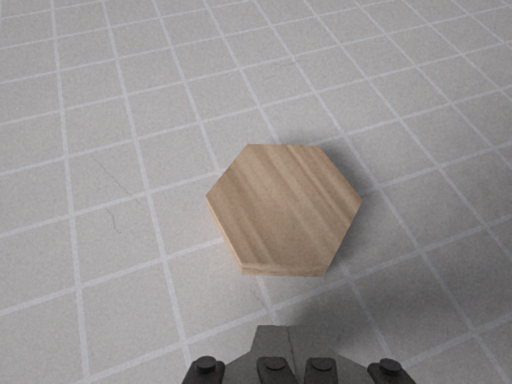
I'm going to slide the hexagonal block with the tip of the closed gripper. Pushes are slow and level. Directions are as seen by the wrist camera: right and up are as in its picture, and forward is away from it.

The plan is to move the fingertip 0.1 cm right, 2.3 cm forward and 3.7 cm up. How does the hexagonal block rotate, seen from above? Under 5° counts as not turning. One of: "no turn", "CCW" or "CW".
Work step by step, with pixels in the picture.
The push goes from (286, 351) to (282, 219).
In the picture, it goes mostly up.
The center of mass is at (282, 206).
The push's line passes through the center of mass.
Pushing up, through the center of mass, slides it with almost no turn.
Answer: no turn
